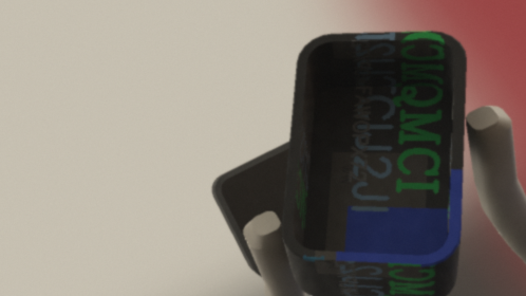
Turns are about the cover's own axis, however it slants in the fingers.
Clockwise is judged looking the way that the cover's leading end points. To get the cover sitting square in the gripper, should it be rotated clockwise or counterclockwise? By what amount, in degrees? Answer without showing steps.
clockwise, 31°
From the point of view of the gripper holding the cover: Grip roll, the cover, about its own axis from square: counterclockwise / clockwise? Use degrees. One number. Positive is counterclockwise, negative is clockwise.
31
